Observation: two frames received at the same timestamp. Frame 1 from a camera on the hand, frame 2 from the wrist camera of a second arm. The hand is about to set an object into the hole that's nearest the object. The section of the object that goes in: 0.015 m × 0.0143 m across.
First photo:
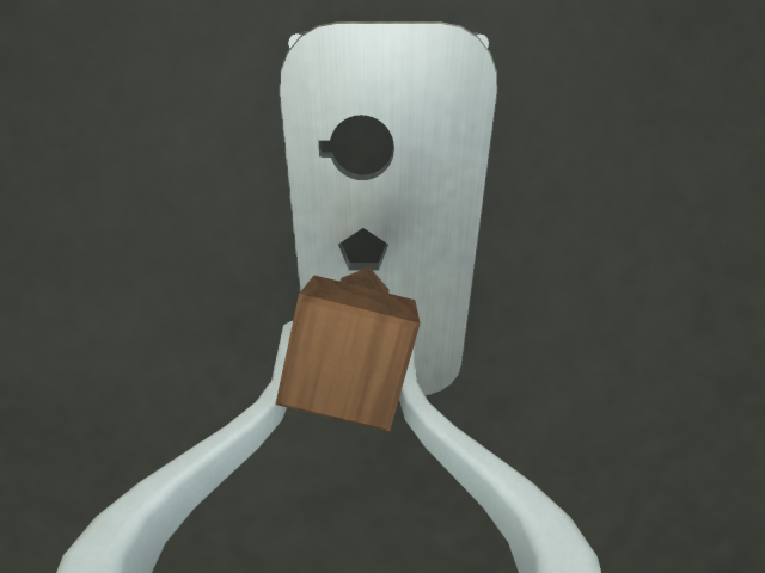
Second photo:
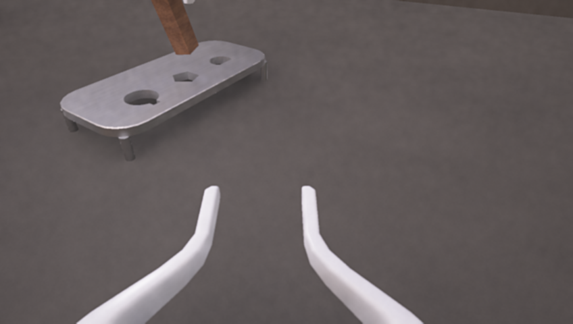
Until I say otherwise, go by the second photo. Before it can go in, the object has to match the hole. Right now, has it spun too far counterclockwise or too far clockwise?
clockwise
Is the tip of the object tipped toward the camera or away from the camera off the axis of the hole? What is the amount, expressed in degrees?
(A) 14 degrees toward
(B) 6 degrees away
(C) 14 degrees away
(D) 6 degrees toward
C
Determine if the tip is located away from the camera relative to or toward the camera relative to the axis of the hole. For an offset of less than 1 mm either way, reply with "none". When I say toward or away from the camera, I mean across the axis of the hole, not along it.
away
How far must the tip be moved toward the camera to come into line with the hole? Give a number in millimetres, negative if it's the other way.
4
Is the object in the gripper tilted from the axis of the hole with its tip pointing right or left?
right
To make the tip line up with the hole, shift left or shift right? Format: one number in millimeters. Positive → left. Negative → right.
3
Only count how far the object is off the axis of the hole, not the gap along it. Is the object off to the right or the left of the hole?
It's off to the right.
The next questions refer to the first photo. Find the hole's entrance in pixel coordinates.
[363, 251]
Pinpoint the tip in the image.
[363, 290]
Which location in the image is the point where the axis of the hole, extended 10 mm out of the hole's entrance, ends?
[362, 266]
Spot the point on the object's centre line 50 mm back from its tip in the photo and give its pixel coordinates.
[349, 348]
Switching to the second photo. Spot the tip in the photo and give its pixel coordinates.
[186, 49]
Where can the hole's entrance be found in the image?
[185, 76]
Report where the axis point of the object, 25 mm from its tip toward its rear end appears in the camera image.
[170, 11]
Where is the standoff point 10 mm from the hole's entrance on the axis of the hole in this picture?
[182, 61]
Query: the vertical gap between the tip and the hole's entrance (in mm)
16 mm
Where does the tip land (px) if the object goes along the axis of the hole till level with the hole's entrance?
[190, 74]
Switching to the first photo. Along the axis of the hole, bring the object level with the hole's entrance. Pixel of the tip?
[365, 264]
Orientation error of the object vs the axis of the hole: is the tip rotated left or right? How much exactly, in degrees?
right, 2 degrees
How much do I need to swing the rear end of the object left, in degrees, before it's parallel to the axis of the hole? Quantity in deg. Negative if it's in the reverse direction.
-2
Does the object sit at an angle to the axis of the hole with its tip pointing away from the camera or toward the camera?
away
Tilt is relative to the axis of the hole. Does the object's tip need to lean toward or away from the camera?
It needs to lean toward the camera.
